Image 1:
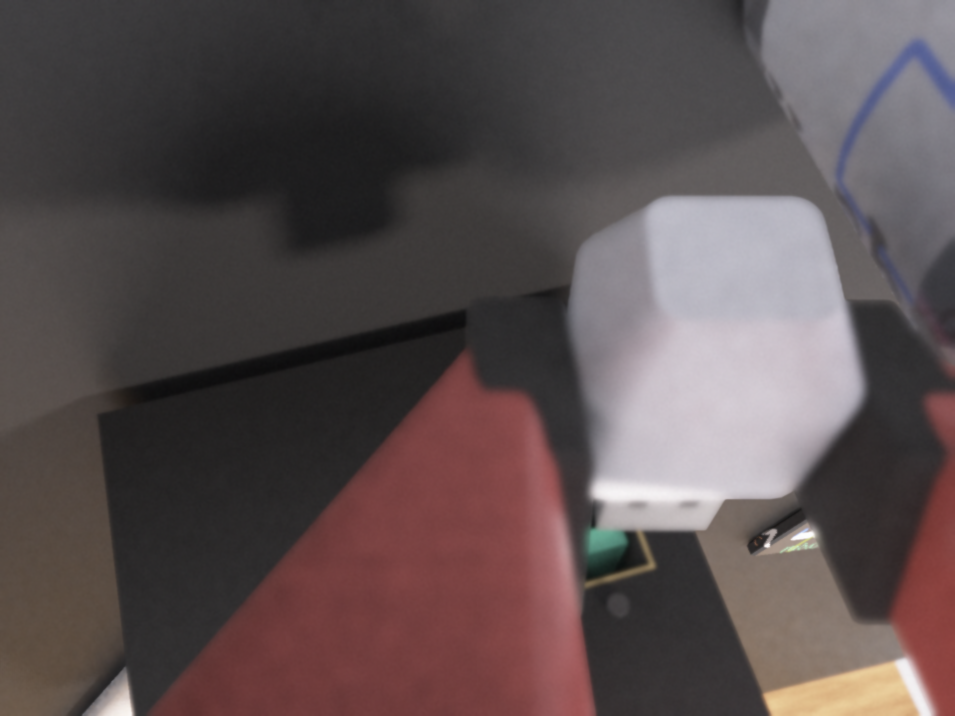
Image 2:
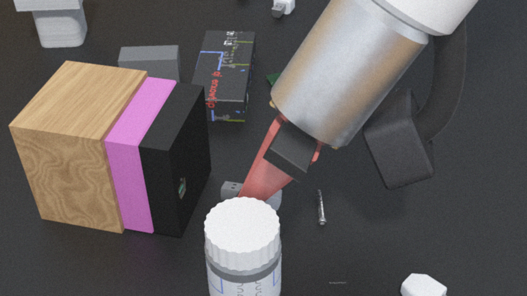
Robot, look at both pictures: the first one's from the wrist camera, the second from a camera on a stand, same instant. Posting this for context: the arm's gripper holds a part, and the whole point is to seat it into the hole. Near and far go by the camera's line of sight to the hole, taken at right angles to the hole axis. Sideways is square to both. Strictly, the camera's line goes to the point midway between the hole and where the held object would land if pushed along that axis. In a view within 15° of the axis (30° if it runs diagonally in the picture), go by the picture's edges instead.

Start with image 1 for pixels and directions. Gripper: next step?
Roll the part 16 degrees counterclockwise, as seen from its back end. Move the part 2.3 mm left and 2.8 mm away from the camera. Then push it straight in.
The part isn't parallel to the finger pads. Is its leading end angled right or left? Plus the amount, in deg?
right, 1 degree
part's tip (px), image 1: (646,484)
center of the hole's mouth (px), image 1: (593,538)
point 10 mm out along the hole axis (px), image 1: (608,499)
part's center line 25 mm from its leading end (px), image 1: (721,304)
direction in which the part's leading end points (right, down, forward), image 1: [-0.01, 0.49, 0.87]
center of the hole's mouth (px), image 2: (182,189)
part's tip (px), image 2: (222,190)
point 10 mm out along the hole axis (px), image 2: (201,192)
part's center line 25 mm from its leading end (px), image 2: (271,198)
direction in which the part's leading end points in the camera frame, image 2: [-0.97, -0.14, 0.17]
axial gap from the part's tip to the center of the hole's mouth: 21.7 mm
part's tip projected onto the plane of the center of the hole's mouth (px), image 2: (181,184)
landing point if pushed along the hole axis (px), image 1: (605,573)
